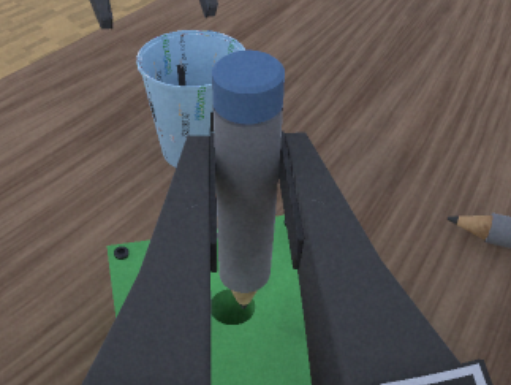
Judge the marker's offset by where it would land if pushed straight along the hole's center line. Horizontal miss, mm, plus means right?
4 mm
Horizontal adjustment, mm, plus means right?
-4 mm
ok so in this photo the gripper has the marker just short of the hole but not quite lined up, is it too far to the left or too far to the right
too far to the right
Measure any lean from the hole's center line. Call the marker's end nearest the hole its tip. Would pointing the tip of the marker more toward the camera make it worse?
No
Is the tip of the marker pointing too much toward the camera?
No
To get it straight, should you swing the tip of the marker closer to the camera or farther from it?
closer
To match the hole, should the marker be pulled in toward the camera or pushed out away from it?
Pushed out
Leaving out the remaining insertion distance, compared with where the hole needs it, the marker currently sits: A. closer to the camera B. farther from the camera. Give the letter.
A
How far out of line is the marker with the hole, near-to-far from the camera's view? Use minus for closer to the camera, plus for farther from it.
-6 mm
